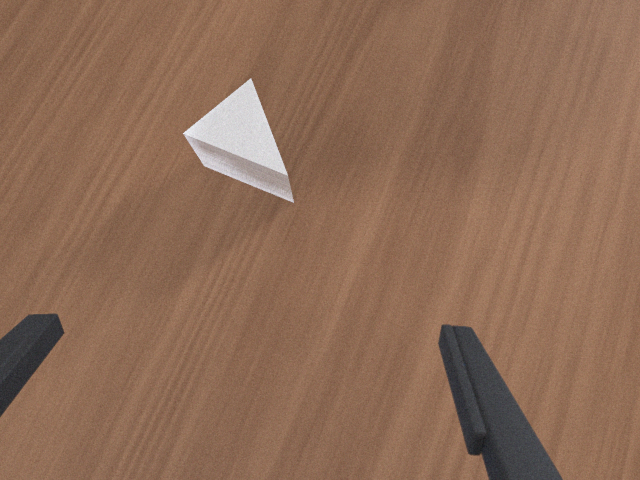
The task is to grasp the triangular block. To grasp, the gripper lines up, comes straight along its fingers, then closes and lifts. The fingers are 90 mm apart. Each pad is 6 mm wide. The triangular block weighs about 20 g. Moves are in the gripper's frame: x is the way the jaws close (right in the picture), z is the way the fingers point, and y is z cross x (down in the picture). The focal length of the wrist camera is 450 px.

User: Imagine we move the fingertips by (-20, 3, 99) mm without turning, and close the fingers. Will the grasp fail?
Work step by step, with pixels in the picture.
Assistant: Open fingertips: (139, 175) and (347, 180)
Their height above the table: 6 mm
Way in: clear.
The fingers overlap it by 15 mm from their tips.
Width at the pads: 16 mm
Once gripped, the pads press on it about 25° from head-on.
Weight: about 20 g
Center of mass: (247, 146)
The pads can hold that.
Answer: No.
